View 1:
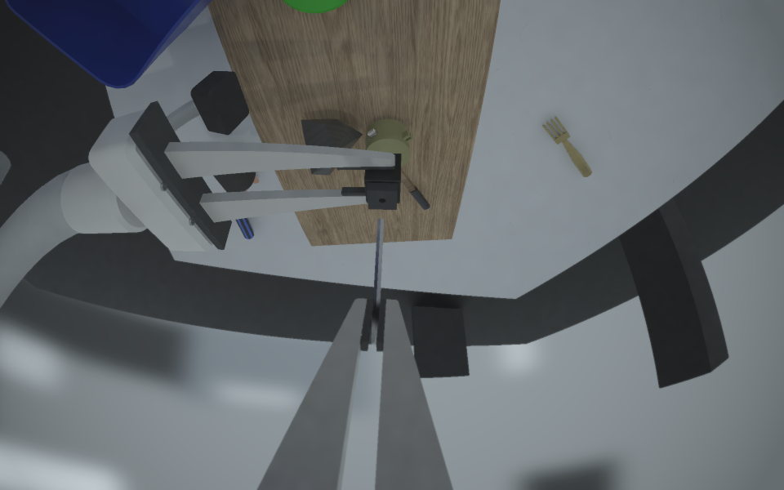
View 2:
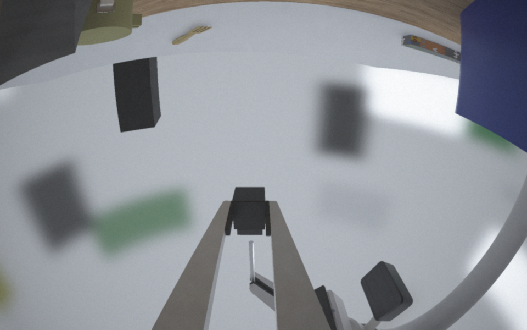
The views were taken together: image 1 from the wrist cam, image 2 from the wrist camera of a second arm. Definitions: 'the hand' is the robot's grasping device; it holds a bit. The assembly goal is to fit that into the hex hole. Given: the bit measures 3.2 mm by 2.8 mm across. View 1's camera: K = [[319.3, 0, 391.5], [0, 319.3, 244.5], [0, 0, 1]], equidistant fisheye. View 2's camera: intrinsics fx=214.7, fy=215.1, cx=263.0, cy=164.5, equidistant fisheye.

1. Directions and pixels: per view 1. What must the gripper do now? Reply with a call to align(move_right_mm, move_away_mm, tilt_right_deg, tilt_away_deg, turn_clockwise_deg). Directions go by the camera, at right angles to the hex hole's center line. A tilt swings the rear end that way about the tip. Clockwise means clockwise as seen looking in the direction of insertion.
align(0.1, 0.2, 0, 0, 0)
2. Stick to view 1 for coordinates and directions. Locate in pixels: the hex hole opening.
x=382, y=200
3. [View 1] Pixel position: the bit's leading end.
x=380, y=219
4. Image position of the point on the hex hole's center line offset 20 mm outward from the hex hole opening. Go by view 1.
x=380, y=236
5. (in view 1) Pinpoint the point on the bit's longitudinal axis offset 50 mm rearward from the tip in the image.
x=375, y=326
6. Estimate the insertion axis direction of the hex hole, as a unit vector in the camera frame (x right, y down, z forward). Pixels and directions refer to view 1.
[0.03, -0.87, 0.49]
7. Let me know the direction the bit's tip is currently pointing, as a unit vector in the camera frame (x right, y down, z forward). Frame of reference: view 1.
[0.03, -0.87, 0.50]
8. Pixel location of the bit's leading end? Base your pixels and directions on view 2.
x=251, y=241
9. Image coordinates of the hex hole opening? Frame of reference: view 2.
x=250, y=227
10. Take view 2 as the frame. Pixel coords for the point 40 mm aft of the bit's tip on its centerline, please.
x=252, y=280
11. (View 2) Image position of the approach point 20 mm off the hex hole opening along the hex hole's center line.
x=251, y=251
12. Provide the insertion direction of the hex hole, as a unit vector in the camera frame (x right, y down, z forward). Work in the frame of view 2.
[0.00, -0.94, -0.35]
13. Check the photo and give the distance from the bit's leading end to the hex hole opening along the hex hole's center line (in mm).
11.3 mm
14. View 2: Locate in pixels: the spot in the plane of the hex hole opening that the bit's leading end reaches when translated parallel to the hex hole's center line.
x=250, y=227
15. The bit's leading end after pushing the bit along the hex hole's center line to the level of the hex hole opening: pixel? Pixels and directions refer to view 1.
x=382, y=200
